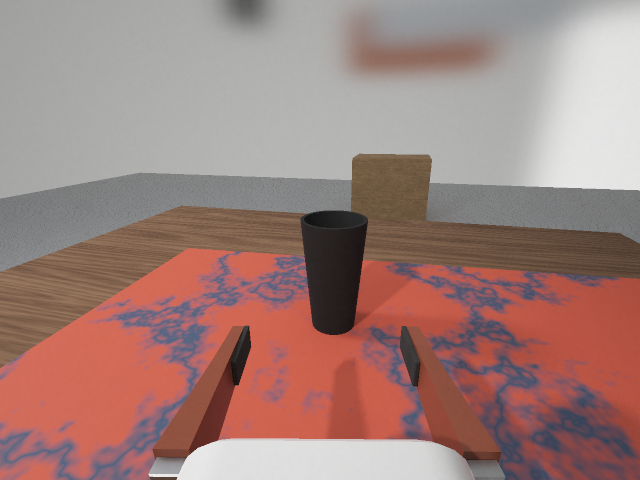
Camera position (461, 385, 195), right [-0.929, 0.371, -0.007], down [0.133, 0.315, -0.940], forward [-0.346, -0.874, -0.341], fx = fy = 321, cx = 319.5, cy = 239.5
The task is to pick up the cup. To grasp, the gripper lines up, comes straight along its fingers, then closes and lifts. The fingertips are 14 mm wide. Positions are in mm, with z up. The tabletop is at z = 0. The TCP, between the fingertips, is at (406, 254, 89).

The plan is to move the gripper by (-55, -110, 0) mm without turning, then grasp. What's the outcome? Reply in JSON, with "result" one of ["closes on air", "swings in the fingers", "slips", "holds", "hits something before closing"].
{"result": "slips"}

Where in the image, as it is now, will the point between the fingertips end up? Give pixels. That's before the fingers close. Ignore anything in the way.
(334, 249)

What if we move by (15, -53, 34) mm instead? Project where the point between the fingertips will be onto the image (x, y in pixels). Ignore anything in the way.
(269, 247)

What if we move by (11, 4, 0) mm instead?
(309, 346)

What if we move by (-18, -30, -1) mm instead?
(333, 303)

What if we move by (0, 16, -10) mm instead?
(337, 372)

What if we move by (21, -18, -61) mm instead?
(282, 410)

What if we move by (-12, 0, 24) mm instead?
(345, 291)

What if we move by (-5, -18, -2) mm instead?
(321, 319)

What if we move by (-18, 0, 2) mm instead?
(355, 325)
